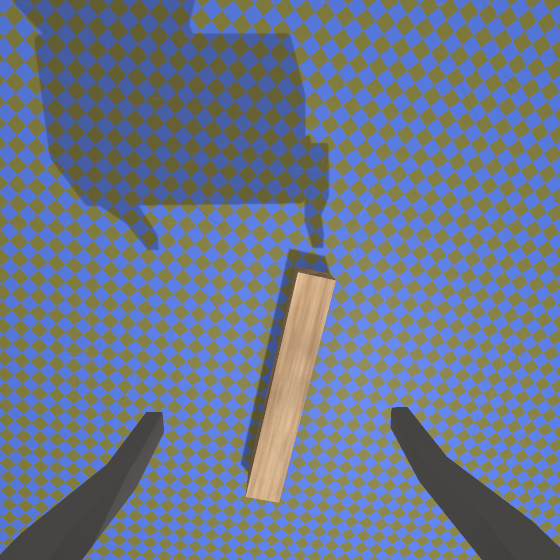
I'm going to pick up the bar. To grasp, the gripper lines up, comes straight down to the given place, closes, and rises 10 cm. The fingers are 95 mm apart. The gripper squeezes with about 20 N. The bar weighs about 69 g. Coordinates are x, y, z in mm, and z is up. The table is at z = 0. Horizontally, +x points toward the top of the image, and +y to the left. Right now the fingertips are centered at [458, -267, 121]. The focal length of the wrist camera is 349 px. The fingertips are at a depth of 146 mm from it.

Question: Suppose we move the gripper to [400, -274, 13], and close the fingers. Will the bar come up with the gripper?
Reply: Yes

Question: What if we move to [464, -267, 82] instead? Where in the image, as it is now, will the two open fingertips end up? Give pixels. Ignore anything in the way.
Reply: [186, 366] and [367, 363]

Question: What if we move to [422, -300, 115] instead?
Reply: [246, 483] and [454, 479]
